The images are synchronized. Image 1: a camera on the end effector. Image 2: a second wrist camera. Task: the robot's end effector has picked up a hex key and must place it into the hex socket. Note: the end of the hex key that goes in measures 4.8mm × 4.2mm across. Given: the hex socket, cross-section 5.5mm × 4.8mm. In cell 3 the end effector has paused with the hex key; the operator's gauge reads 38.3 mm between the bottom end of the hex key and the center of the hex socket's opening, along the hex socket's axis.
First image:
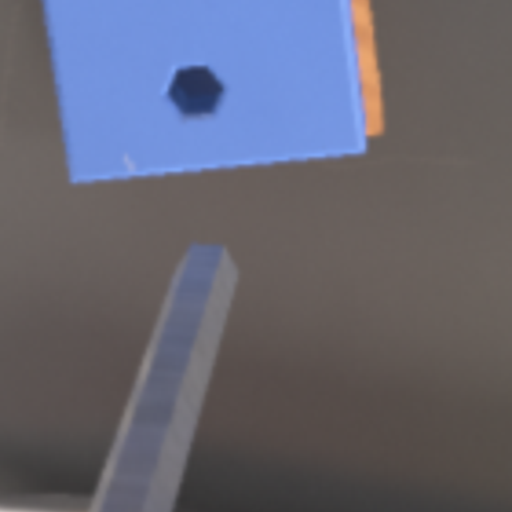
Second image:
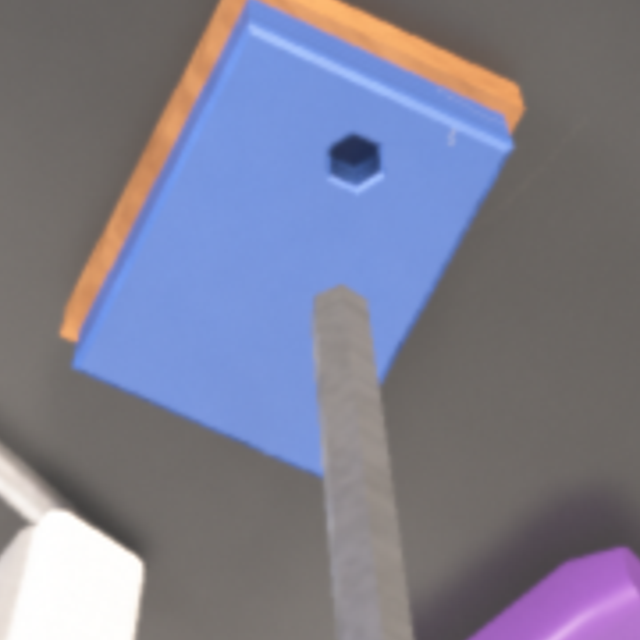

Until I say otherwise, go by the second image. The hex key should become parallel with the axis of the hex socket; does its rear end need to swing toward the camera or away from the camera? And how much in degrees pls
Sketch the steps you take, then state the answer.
Tip at (338, 309)
30 mm back along its center line: (363, 535)
If it were straight, that would be at (352, 512)
The difference has a component of 24.0 px away from the camera
At about 13.73 px/mm, that's 24.0 / 13.73 = 1.7 mm
Its rear end leans asin(1.7 / 30) = 3° that way, so its tip points toward the camera
Answer: 3 degrees toward

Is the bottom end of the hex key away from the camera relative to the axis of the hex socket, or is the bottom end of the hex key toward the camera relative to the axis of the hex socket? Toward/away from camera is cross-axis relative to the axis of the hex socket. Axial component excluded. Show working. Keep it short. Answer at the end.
The second image: tip at (338, 309), hex socket at (355, 162)
The first image: tip at (208, 269), hex socket at (194, 92)
Let g be the gap along the axis, d the offset away from the second image's camera, and s the offset to the right in the second image
s ≈ -2.4 mm
In the second image it looks 11.2 mm out along the axis: 0.37 g + 0.93 d + 0.01 s = 11.2
In the first image it looks 12.9 mm out along the axis: 0.33 g - 0.6 d + 0.73 s = 12.9
Solving: g = 38.5 mm, d = -3.2 mm
Answer: toward

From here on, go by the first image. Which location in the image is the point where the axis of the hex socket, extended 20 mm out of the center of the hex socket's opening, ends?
(177, 169)

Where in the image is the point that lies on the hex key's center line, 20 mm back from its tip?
(172, 380)

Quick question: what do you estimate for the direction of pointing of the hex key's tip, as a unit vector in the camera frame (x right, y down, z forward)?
[0.11, -0.19, 0.98]

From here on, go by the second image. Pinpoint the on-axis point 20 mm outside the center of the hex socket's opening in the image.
(363, 247)

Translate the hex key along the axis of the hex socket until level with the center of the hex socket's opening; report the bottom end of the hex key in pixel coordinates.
(327, 133)

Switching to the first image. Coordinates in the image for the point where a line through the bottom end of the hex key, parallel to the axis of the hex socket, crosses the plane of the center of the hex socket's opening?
(236, 102)

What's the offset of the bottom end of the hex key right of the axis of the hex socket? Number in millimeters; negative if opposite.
4.0
